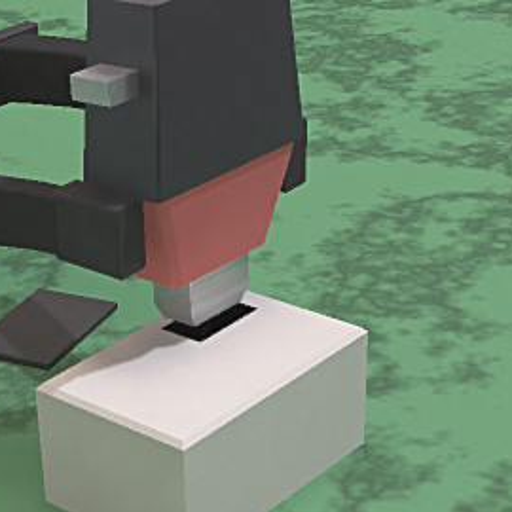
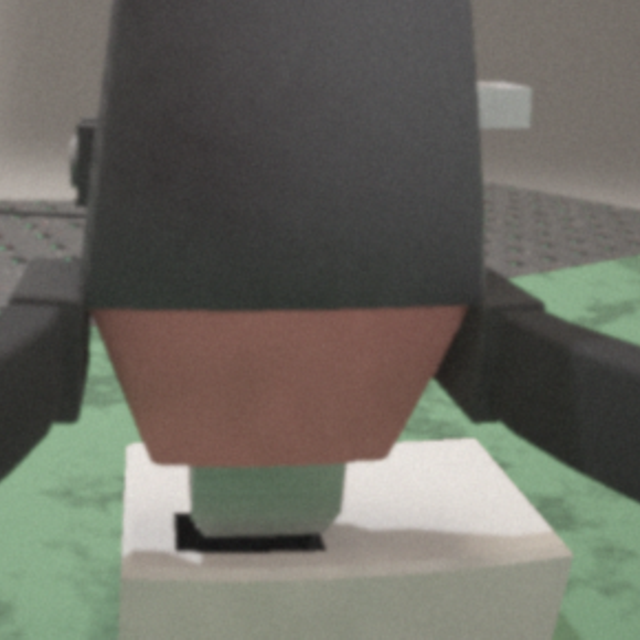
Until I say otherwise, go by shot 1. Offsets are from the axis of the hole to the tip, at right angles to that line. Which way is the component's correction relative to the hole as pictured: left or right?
Right
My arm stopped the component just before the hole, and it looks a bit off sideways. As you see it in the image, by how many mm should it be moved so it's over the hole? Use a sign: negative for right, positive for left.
-1.8 mm
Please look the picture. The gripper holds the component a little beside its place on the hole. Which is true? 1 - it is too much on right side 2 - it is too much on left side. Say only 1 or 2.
2
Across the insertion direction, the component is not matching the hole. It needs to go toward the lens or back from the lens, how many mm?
Back from the lens, 0.8 mm.
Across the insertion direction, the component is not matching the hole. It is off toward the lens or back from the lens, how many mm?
Toward the lens, 0.8 mm.
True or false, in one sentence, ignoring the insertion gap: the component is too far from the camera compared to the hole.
False, it is not too far from the camera.
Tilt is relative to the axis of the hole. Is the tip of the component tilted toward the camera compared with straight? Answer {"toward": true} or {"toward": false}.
{"toward": true}
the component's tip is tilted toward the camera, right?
yes
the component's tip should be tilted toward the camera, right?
no
